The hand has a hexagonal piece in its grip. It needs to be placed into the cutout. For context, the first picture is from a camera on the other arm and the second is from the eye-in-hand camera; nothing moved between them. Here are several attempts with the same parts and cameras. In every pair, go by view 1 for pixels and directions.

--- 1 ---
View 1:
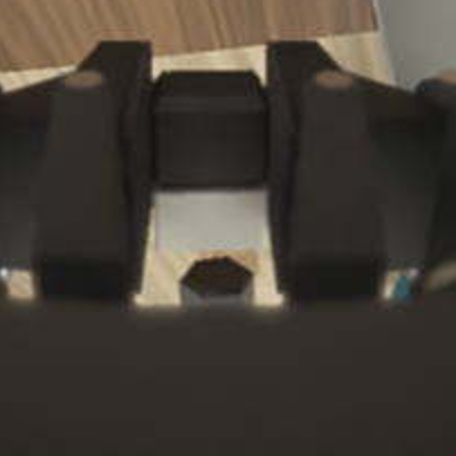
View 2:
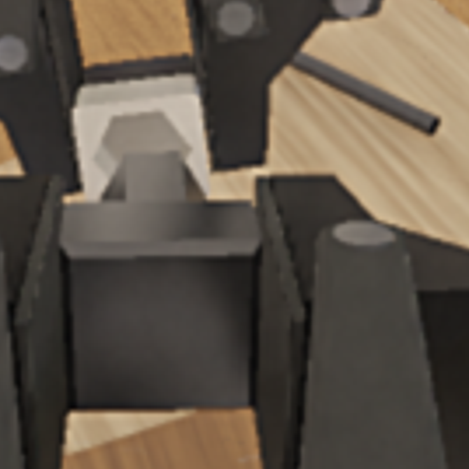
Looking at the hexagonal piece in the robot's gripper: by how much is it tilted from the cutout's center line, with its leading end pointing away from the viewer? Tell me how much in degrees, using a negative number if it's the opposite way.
0
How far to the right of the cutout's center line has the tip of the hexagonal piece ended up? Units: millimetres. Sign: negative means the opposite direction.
1
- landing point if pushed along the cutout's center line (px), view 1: [216, 220]

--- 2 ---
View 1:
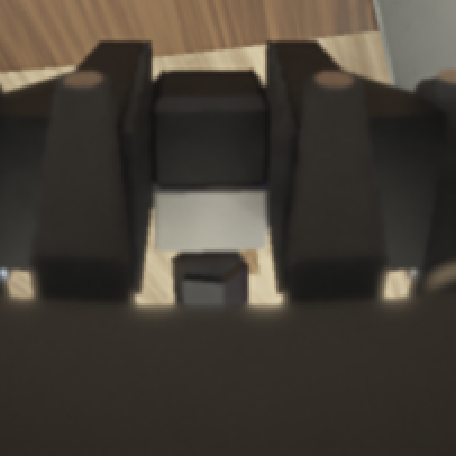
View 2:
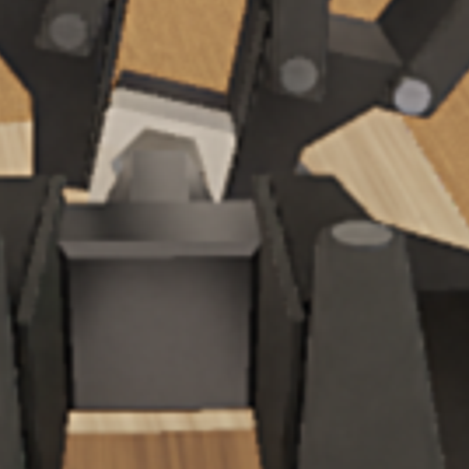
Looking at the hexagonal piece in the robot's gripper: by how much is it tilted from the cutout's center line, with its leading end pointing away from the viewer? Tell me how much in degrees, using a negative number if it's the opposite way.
-2
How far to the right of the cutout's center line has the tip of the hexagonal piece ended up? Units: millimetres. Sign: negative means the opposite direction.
0
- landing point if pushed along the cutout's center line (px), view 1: [209, 224]

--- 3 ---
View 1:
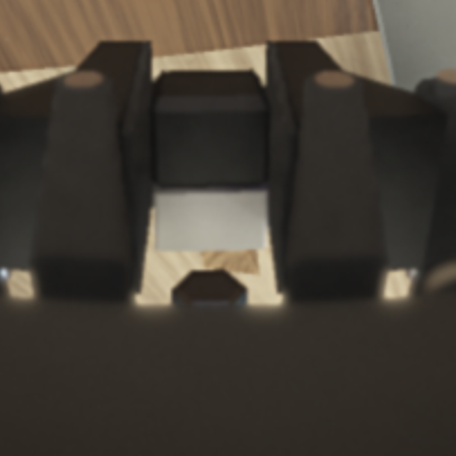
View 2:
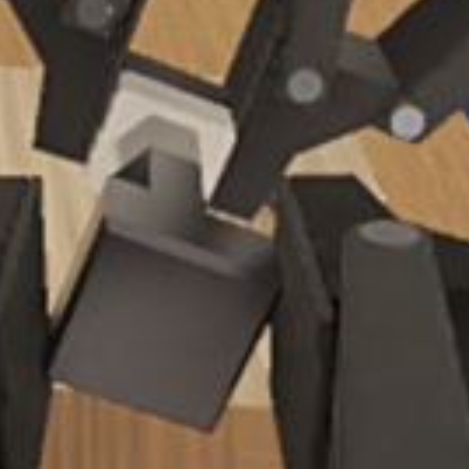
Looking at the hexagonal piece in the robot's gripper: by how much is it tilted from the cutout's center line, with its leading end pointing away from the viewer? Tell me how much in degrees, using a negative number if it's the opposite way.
0
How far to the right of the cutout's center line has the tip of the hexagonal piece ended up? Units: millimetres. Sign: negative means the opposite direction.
0
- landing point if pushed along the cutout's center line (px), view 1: [209, 225]

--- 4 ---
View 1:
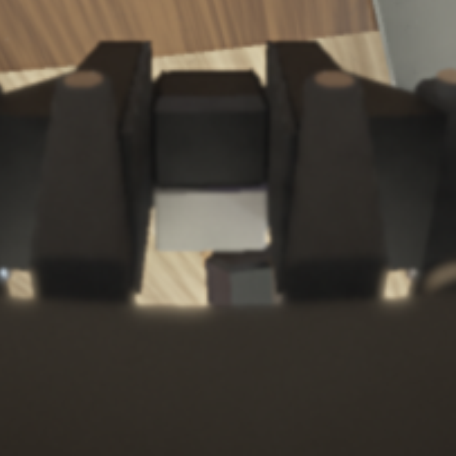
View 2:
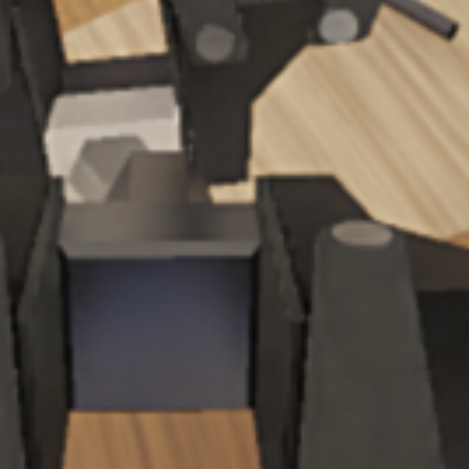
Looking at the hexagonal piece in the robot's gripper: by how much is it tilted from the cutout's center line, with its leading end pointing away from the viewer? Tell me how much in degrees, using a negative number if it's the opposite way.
8
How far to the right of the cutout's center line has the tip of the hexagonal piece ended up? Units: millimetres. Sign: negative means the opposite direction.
6
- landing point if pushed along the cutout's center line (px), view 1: [244, 224]

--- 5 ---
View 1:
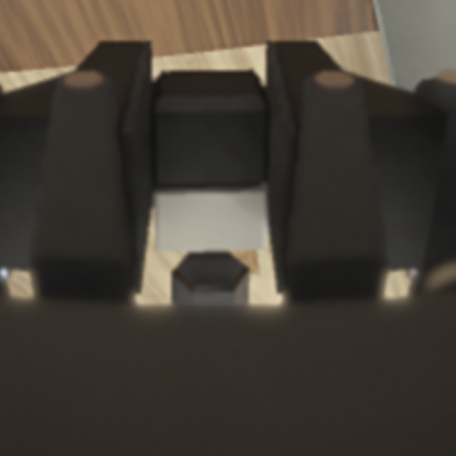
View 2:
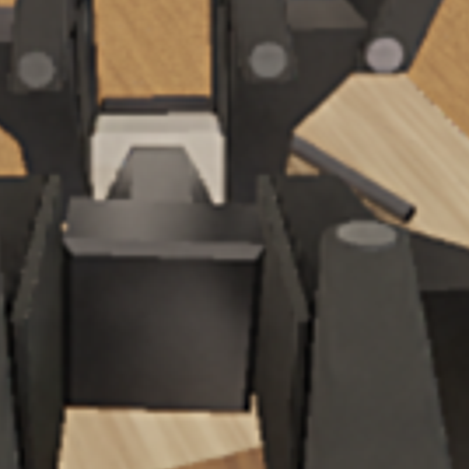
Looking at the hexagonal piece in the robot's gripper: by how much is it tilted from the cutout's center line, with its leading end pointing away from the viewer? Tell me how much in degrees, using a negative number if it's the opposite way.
-4
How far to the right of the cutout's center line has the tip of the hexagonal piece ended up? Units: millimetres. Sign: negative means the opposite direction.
0
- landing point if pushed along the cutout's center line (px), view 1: [210, 230]
